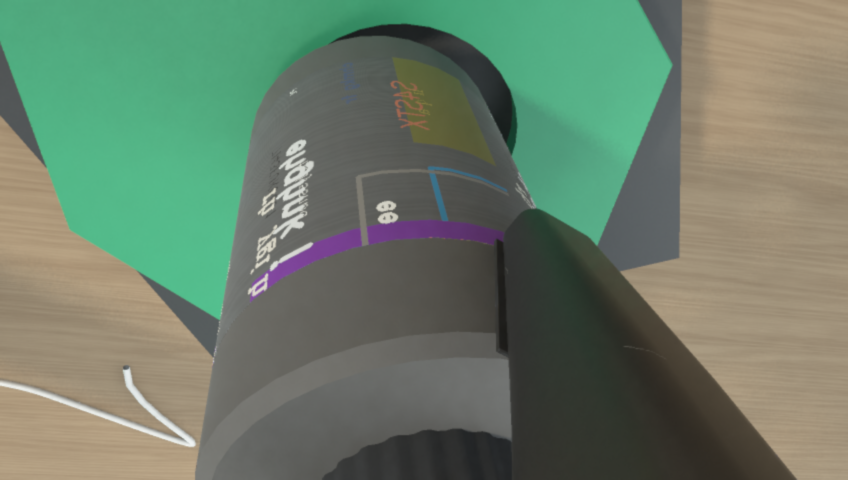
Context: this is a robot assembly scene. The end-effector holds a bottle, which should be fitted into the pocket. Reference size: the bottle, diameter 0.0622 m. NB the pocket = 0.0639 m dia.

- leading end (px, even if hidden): (374, 150)
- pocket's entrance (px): (399, 139)
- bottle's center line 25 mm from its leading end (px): (382, 206)
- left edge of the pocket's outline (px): (280, 140)
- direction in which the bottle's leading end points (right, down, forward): [-0.14, -0.63, 0.77]
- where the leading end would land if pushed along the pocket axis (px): (374, 137)
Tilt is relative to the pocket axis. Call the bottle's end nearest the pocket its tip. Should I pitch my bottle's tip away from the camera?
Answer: No.
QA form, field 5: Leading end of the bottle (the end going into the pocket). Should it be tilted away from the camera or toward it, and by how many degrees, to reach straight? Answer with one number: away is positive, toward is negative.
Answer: -3°
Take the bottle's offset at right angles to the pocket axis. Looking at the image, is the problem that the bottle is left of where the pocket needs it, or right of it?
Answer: It's left of it.
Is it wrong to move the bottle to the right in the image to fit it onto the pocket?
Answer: No
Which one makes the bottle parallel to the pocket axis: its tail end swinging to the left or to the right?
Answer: left
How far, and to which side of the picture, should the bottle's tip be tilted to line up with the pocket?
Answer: 5° to the right
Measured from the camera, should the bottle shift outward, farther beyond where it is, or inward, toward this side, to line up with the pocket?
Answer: Outward
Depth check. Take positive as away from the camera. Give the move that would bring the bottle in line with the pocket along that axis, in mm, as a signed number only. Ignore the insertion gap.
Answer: +0.7
